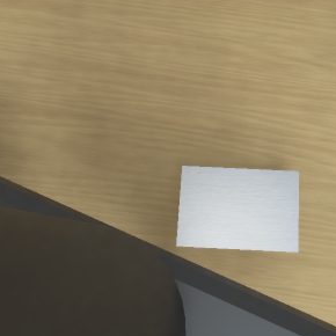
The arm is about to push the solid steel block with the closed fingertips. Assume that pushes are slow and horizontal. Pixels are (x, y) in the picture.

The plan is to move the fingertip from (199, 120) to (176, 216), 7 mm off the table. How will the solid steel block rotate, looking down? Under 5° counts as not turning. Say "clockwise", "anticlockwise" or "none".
anticlockwise
